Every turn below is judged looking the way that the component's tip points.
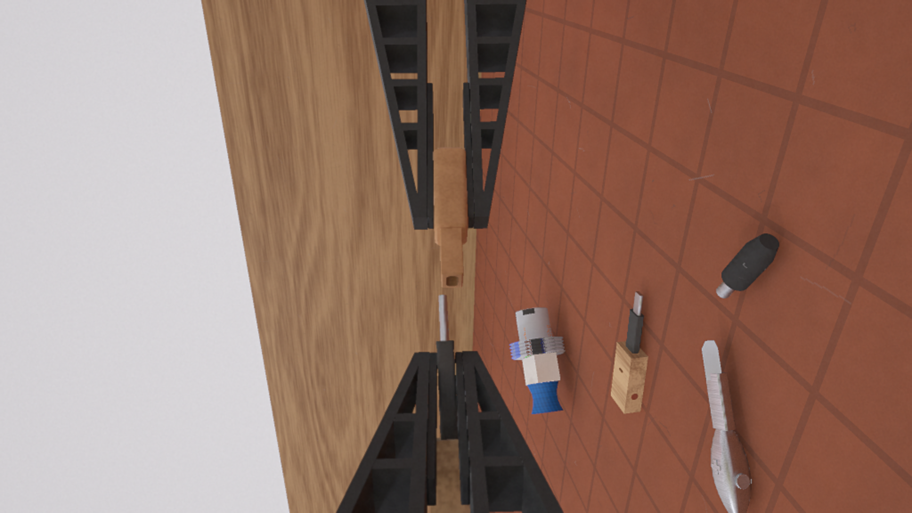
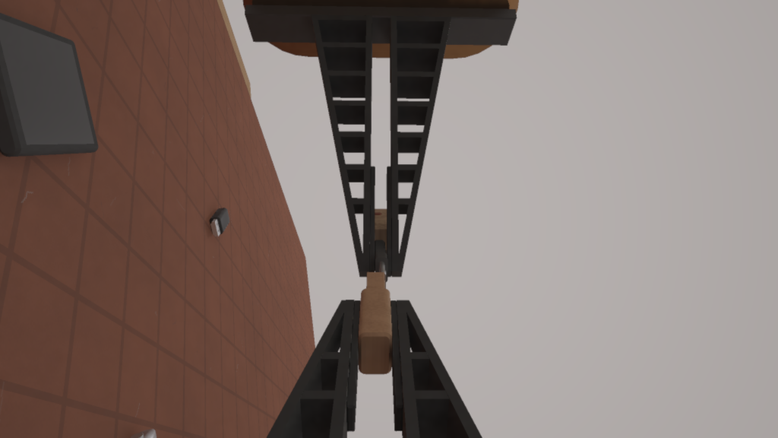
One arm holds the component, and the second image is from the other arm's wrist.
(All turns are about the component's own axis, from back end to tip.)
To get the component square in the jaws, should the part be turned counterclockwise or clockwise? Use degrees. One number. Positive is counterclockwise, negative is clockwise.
1
